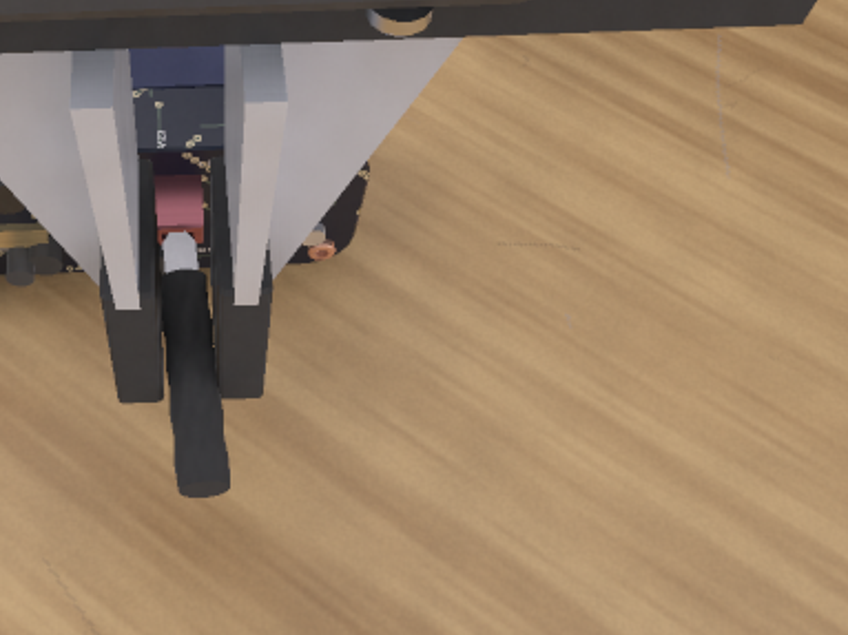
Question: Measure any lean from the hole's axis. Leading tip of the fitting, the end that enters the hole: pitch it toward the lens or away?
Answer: Toward the lens
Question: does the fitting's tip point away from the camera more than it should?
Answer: yes
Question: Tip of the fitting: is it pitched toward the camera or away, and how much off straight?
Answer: Away, 7°
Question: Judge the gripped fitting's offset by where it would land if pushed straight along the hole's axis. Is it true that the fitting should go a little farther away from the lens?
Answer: Yes
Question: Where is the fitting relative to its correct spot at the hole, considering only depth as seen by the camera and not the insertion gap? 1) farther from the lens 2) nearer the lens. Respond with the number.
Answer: 2
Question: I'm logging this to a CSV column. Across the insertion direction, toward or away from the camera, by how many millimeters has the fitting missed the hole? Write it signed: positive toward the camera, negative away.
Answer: 4.5
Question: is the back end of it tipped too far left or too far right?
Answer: right
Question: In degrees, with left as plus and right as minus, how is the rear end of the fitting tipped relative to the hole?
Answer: -3°
